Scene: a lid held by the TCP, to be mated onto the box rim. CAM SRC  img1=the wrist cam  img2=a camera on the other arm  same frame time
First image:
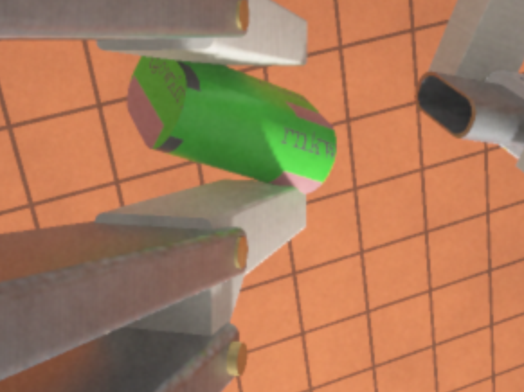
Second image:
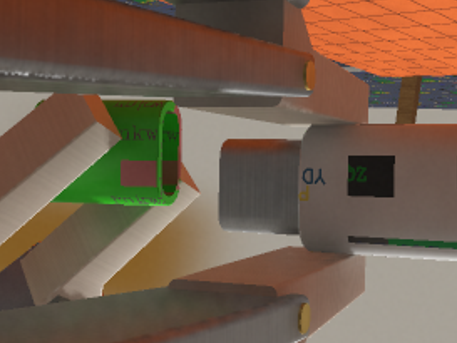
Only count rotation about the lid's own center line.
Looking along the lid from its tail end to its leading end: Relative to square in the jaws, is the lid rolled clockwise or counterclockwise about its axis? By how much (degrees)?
27° clockwise

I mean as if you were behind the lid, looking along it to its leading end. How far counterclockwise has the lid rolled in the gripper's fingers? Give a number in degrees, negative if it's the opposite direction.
-27
